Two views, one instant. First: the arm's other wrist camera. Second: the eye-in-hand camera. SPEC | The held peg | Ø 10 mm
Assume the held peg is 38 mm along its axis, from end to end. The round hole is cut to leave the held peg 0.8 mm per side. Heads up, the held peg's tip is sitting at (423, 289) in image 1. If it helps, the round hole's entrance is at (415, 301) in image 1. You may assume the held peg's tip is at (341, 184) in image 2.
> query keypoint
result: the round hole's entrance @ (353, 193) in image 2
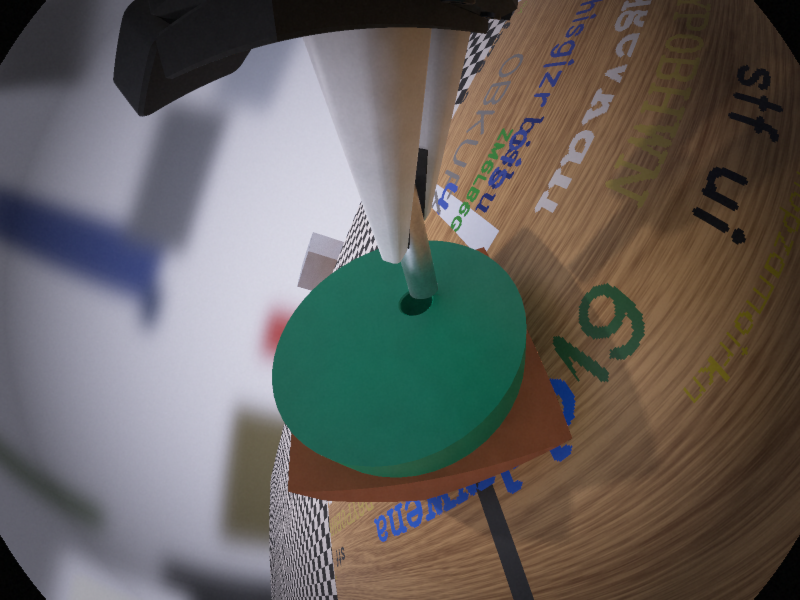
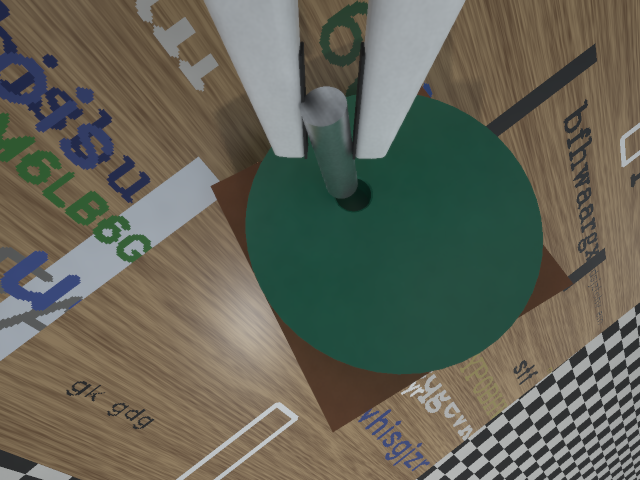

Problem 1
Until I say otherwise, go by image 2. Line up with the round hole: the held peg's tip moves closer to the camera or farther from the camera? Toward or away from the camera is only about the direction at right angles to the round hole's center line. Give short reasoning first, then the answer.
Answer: Image 2: tip at (341, 184), round hole at (353, 193)
Image 1: tip at (423, 289), round hole at (415, 301)
Let g be the gap along the axis, d the offset away from image 2's camera, and s the offset to the right in image 2
s ≈ -4.0 mm
In image 2 it looks 2.3 mm out along the axis: 0.39 g + 0.92 d + 0.04 s = 2.3
In image 1 it looks 2.6 mm out along the axis: 0.71 g - 0.51 d - 0.48 s = 2.6
Solving: g = 2.2 mm, d = 1.7 mm
So: closer

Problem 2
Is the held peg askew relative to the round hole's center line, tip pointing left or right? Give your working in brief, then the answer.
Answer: Tip at (341, 184)
30 mm back along its center line: (328, 128)
If it were straight, that would be at (347, 130)
The difference has a component of 19.2 px left
At about 4.29 px/mm, that's 19.2 / 4.29 = 4.5 mm
Its tail end leans asin(4.5 / 30) = 9° that way, so its tip points right
So: right

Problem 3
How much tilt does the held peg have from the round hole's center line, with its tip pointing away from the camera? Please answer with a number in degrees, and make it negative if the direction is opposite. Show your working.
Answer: Tip at (341, 184)
30 mm back along its center line: (328, 128)
If it were straight, that would be at (347, 130)
The difference has a component of 0.4 px farther from the camera
At about 3.77 px/mm, that's 0.4 / 3.77 = 0.1 mm
Its tail end leans asin(0.1 / 30) = 0° that way
So: 0

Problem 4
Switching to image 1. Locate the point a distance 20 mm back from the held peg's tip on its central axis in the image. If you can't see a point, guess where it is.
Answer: (411, 238)

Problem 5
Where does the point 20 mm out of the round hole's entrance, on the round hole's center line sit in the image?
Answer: (396, 257)

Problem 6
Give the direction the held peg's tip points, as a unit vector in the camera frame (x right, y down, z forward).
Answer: [0.24, 0.76, 0.61]

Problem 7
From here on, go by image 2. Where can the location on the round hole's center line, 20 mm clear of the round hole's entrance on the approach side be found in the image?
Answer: (359, 164)

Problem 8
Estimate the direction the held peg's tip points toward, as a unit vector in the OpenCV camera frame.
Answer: [0.16, 0.30, 0.94]

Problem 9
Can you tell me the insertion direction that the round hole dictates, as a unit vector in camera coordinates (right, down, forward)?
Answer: [0.02, 0.28, 0.96]

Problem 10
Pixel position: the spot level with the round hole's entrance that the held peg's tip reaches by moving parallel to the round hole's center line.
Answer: (341, 186)

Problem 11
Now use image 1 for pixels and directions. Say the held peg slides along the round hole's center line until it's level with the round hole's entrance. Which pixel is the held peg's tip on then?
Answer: (425, 294)

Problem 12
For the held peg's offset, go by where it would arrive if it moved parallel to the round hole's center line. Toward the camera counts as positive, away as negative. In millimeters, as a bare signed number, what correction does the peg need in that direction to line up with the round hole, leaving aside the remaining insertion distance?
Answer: 1.6
